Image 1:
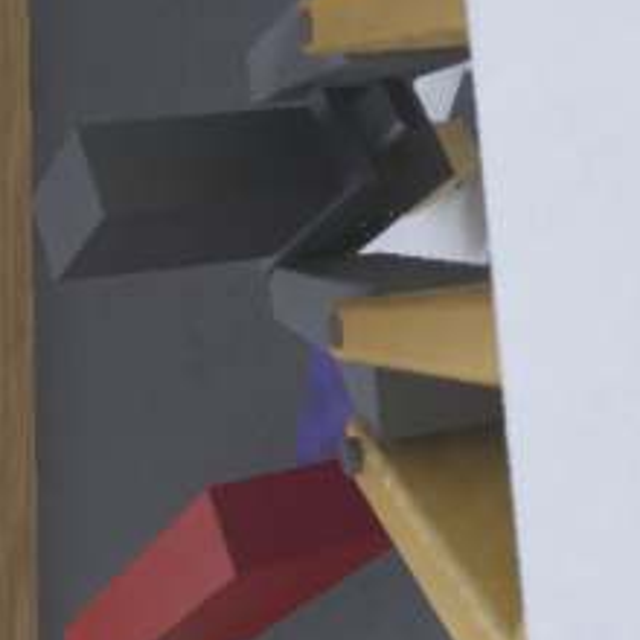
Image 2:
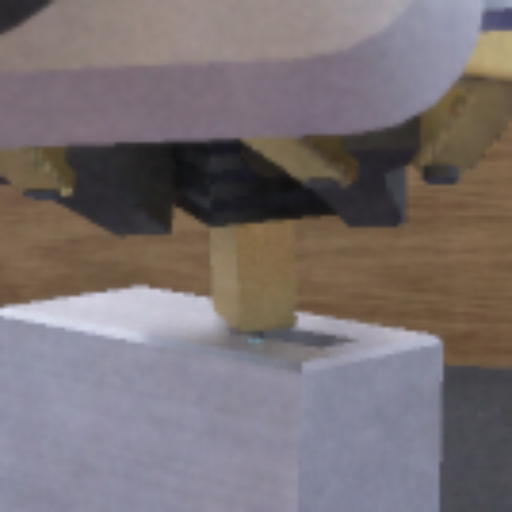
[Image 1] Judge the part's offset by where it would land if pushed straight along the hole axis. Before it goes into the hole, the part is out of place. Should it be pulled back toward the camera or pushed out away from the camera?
Pulled back

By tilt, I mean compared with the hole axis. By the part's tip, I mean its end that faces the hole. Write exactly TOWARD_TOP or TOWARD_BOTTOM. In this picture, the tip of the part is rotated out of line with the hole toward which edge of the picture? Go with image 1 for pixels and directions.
TOWARD_TOP

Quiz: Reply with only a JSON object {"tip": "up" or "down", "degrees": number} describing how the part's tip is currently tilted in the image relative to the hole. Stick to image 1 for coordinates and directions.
{"tip": "up", "degrees": 4}

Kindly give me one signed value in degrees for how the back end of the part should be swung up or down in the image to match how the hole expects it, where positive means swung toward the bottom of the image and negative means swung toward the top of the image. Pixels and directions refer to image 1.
-4°

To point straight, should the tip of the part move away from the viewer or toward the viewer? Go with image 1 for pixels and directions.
toward

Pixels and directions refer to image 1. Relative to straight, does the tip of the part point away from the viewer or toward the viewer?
away

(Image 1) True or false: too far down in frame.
True

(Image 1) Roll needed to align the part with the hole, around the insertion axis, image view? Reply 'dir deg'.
ccw 33

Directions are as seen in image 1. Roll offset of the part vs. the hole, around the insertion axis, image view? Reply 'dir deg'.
cw 33

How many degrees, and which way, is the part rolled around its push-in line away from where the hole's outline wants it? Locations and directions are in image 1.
33° clockwise.

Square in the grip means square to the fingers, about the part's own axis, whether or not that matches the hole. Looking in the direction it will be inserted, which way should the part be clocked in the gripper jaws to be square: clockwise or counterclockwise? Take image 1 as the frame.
Clockwise

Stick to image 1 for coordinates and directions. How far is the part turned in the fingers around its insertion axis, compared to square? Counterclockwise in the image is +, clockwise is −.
26°
